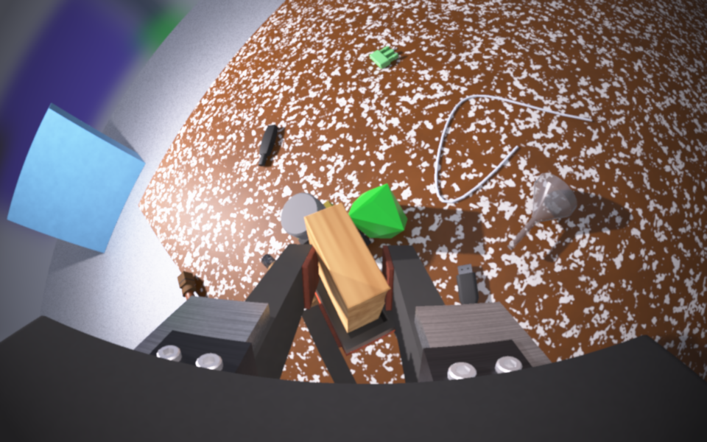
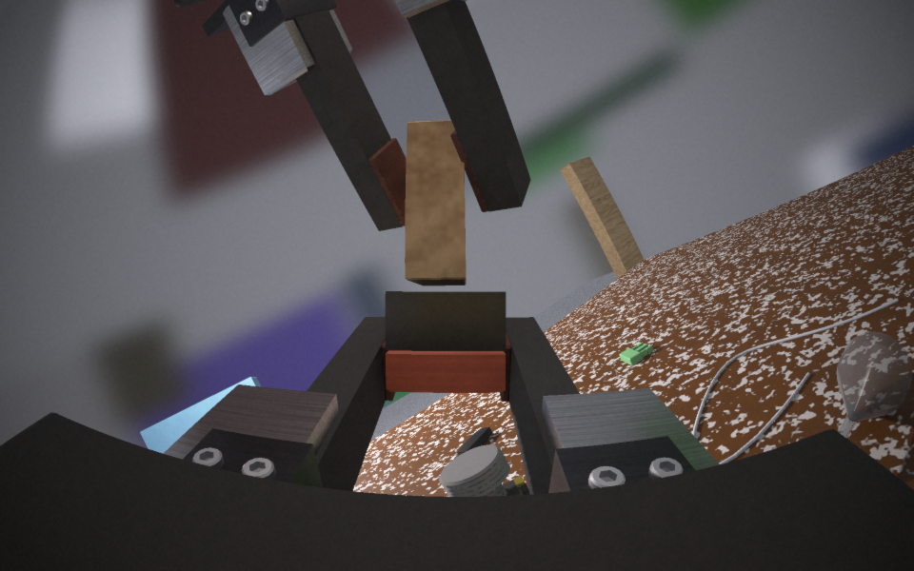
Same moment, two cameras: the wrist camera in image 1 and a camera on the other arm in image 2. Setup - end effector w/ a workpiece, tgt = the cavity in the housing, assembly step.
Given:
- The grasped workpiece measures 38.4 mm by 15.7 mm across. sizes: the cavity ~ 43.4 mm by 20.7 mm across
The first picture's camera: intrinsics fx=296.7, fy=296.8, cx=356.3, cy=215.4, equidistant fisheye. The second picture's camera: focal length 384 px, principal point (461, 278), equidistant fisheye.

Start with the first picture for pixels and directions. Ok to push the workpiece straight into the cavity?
Not yet. Shift the workpiece 2 mm right. Then guide it straight in.
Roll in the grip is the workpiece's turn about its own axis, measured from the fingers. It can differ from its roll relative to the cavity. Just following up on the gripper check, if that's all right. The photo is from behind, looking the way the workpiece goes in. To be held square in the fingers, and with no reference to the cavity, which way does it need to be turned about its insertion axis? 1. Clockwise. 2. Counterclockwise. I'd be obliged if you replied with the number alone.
1
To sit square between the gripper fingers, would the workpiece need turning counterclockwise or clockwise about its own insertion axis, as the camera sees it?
Clockwise
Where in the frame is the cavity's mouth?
(349, 291)
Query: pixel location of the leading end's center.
(345, 291)
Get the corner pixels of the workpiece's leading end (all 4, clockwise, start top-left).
(315, 264), (342, 253), (376, 318), (348, 331)
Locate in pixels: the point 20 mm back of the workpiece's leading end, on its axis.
(344, 276)
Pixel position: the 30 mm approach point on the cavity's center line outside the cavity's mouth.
(351, 267)
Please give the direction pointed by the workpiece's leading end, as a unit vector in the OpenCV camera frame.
[-0.03, 0.54, 0.84]
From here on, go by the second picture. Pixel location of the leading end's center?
(440, 283)
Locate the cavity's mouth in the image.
(448, 294)
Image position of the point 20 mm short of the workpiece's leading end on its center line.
(439, 219)
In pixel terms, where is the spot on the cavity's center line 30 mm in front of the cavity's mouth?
(449, 199)
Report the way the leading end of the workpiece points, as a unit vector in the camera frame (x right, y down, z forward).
[0.01, 1.00, -0.06]
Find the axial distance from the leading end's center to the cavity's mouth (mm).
3
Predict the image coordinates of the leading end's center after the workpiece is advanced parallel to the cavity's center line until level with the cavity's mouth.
(440, 294)
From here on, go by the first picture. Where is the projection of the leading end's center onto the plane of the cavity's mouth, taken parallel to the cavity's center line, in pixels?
(345, 293)
